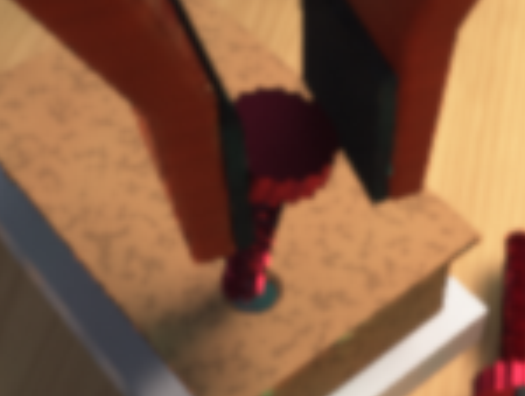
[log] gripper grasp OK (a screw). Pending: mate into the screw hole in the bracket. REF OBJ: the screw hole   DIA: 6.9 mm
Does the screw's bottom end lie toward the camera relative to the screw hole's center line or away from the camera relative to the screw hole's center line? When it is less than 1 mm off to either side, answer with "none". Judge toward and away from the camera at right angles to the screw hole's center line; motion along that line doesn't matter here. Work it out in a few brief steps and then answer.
Lower end at [240, 285], screw hole at [253, 290]
Gap along the axis ≈ 1.9 mm
Pushed straight in, it lands at [241, 293]
Its miss has a component of 1.2 px toward the camera
Scale that way ≈ 5.82 px/mm
Offset = 1.2 / 5.82 = 0.2 mm
=> none
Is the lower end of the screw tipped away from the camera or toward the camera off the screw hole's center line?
away
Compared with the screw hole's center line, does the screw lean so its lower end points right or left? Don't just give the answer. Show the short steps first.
Lower end at [240, 285]
30 mm back along its center line: [273, 155]
If it were straight, that would be at [222, 143]
The difference has a component of 49.4 px right
At about 8.55 px/mm, that's 49.4 / 8.55 = 5.8 mm
Its top leans asin(5.8 / 30) = 11° that way, so its lower end points left
=> left
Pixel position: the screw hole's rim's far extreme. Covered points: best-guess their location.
[251, 270]
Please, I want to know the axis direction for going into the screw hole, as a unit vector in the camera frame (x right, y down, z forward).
[-0.03, 0.62, 0.79]
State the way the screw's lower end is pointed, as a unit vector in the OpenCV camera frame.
[-0.23, 0.57, 0.79]
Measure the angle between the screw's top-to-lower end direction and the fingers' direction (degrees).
12°
